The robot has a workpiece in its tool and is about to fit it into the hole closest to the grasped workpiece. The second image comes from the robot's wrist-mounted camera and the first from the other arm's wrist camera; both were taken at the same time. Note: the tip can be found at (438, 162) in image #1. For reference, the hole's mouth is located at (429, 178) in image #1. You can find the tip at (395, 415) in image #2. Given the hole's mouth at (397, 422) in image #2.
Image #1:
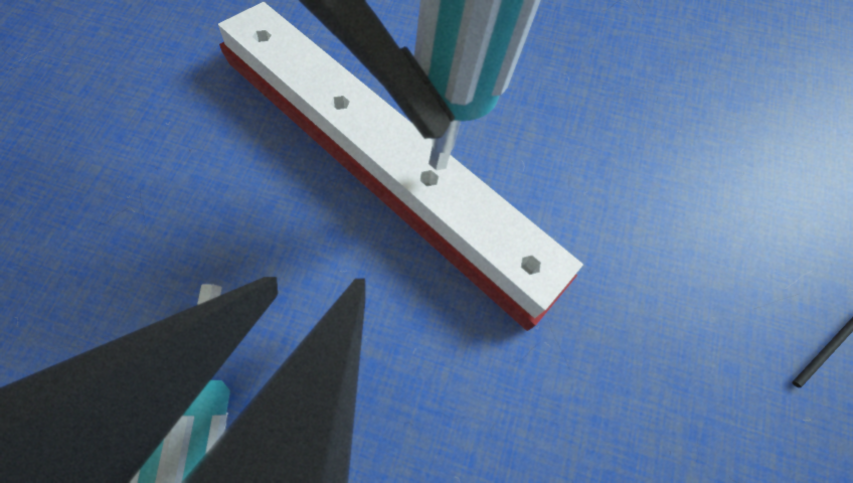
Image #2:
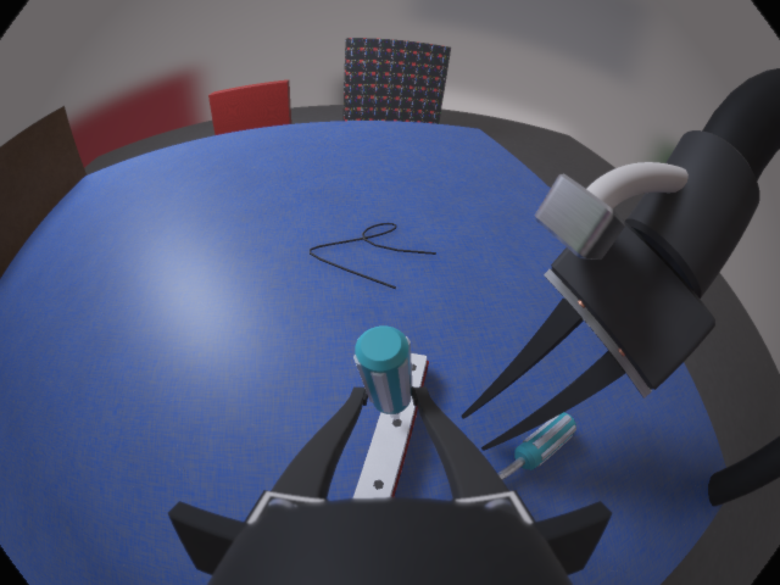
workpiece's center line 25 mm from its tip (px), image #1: (450, 109)
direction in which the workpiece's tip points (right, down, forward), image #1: [-0.12, 0.43, 0.89]
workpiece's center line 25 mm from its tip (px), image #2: (392, 401)
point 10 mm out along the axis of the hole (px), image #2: (396, 418)
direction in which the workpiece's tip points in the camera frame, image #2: [0.09, 0.69, 0.71]
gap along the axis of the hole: 10.1 mm
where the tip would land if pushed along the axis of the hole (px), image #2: (396, 420)
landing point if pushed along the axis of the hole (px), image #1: (434, 179)

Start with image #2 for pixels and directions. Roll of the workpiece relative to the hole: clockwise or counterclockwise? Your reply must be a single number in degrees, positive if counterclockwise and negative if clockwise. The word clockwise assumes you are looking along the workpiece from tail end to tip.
0

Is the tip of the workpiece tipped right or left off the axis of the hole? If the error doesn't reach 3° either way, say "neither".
neither

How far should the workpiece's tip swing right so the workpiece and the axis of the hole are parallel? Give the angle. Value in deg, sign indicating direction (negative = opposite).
0

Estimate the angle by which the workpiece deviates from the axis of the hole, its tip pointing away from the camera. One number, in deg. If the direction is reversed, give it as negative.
0

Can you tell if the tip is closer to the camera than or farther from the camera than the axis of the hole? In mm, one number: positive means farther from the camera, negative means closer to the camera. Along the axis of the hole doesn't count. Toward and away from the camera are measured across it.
1.9
